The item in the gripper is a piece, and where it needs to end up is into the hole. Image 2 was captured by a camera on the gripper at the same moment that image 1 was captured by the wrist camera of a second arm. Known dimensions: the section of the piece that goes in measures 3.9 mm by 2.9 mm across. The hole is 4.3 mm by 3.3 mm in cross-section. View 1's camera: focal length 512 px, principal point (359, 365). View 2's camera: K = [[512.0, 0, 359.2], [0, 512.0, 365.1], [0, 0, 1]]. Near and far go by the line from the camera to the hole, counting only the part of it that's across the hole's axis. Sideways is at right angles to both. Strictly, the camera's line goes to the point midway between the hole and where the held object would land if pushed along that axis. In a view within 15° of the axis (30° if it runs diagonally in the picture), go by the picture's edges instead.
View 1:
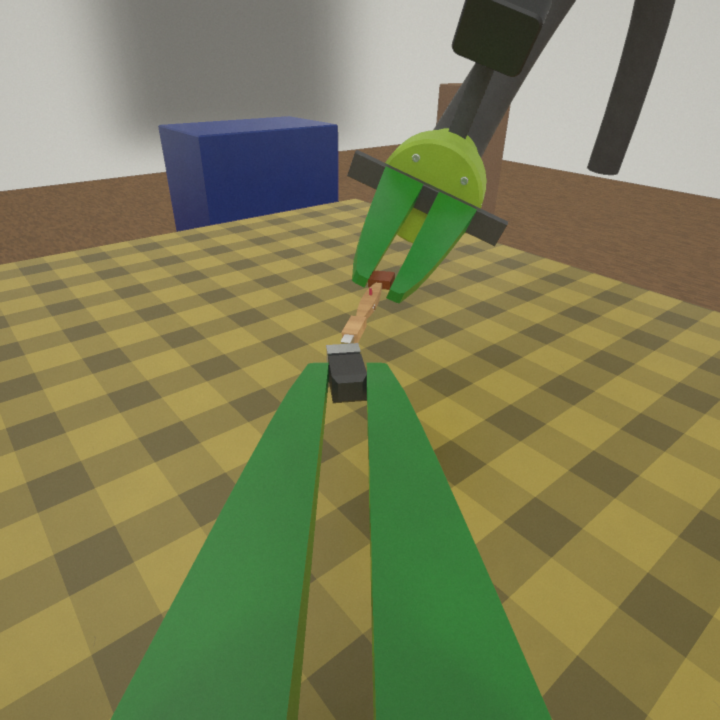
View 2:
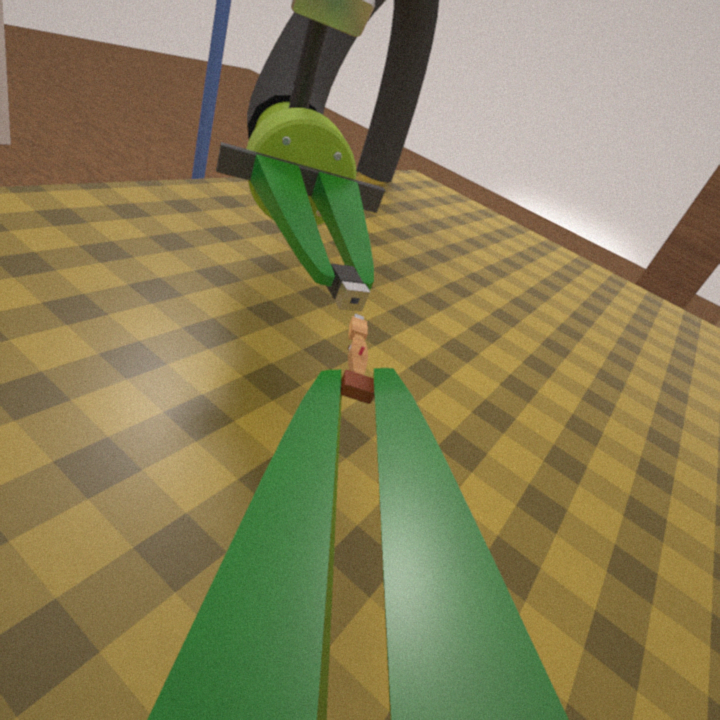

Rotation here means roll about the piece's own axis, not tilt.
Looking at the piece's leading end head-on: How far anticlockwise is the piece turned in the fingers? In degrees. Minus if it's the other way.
23
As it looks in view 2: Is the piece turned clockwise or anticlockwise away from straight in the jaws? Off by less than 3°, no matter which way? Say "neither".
Clockwise
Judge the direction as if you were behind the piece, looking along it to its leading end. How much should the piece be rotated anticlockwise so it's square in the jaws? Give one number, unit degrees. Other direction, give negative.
23
